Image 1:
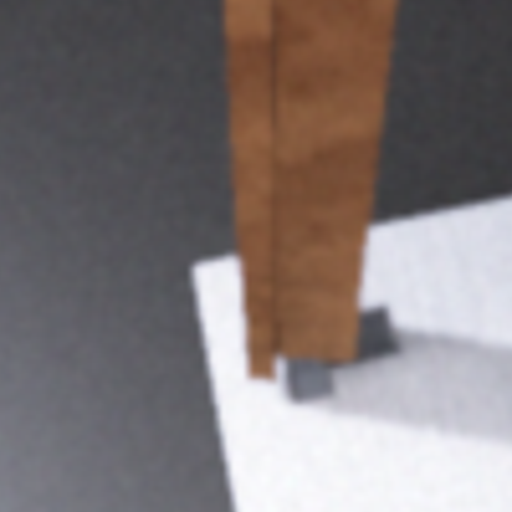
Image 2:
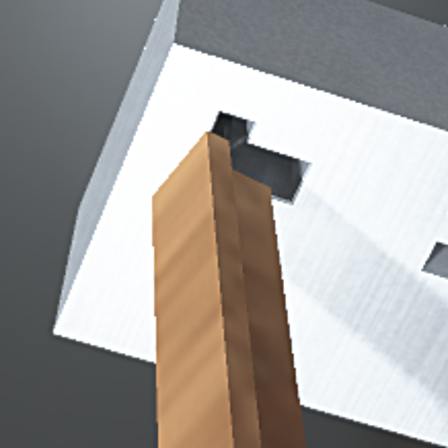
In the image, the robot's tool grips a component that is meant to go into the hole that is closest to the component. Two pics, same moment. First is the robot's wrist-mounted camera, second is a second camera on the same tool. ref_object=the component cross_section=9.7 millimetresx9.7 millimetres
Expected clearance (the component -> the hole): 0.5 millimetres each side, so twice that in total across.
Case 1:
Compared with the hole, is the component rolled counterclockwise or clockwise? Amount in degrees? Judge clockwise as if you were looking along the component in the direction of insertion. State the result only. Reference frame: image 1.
15 degrees clockwise
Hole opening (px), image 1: (338, 339)
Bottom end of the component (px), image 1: (303, 337)
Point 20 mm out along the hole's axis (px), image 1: (320, 232)
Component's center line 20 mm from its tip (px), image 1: (306, 219)
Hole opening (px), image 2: (251, 168)
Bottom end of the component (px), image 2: (218, 183)
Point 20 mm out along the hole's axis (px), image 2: (245, 317)
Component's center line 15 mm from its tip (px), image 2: (229, 298)
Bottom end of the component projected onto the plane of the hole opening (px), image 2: (220, 162)
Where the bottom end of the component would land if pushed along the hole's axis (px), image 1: (306, 351)
